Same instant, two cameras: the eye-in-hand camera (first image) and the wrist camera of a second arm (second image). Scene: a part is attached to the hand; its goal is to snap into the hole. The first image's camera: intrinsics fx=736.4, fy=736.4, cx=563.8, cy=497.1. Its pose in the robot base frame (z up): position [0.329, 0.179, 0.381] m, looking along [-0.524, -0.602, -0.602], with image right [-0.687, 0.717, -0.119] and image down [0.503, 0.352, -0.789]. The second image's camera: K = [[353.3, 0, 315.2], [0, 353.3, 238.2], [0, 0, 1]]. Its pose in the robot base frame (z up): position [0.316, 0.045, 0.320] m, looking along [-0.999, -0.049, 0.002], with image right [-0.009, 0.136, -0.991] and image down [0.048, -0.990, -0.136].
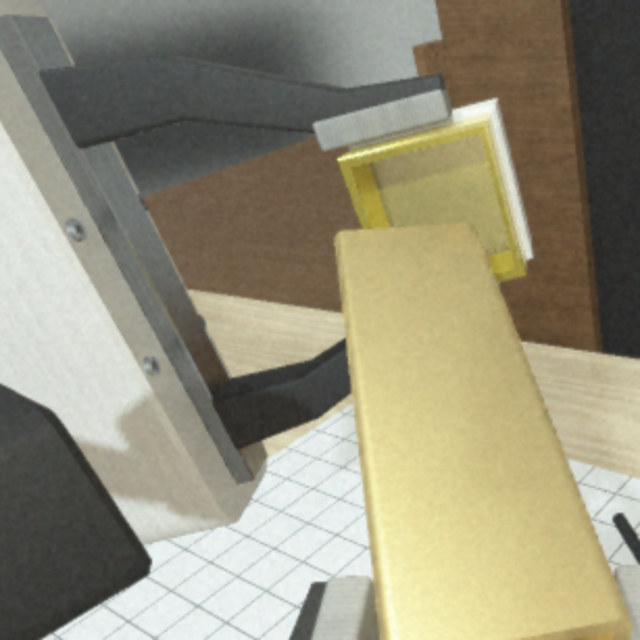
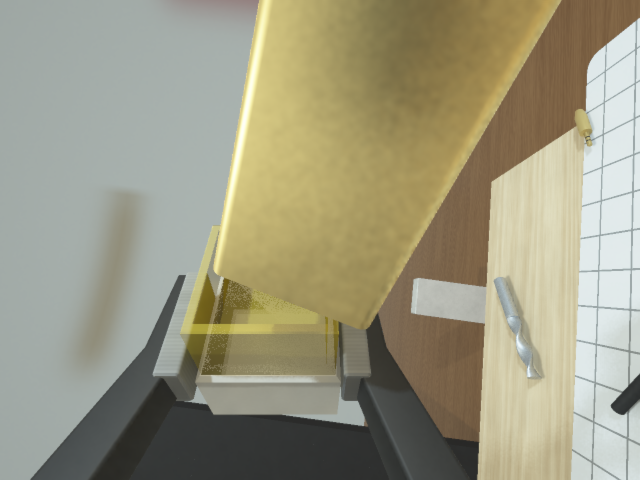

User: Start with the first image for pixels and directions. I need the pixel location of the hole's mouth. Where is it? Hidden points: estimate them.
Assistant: [436, 220]
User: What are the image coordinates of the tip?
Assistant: [412, 290]
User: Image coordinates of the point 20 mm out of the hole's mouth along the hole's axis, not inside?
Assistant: [427, 239]
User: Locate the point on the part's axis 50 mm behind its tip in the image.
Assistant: [446, 432]
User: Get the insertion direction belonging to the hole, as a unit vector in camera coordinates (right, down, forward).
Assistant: [-0.05, -0.52, 0.85]
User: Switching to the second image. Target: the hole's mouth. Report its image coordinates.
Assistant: [266, 271]
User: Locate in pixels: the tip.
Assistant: [308, 254]
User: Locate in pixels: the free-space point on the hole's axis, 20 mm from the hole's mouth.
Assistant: [257, 211]
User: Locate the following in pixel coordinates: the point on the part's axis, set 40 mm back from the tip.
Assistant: [384, 48]
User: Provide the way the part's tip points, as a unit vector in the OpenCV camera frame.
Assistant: [-0.29, 0.78, 0.56]
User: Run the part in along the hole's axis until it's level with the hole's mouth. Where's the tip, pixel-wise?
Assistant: [309, 296]
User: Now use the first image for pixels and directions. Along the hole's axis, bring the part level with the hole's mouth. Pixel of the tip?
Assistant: [419, 273]
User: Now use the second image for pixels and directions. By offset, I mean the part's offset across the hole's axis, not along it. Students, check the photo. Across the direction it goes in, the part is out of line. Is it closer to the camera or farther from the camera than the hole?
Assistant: Closer
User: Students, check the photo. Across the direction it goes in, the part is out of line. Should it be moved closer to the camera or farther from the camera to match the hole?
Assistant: Farther
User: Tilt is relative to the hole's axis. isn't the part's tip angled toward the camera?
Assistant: yes
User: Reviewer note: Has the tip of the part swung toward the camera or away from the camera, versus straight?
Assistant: The tip has swung 7° toward the camera.
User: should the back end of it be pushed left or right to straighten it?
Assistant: left
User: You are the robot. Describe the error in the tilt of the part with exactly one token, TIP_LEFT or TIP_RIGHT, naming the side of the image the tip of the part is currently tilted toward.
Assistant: TIP_LEFT
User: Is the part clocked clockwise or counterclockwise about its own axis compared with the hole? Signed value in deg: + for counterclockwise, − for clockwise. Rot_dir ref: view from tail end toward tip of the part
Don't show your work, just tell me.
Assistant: -14
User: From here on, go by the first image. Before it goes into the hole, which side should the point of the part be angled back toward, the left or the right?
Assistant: It should be angled back toward the right.
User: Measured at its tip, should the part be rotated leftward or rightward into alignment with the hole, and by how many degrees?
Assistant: Rightward, 12°
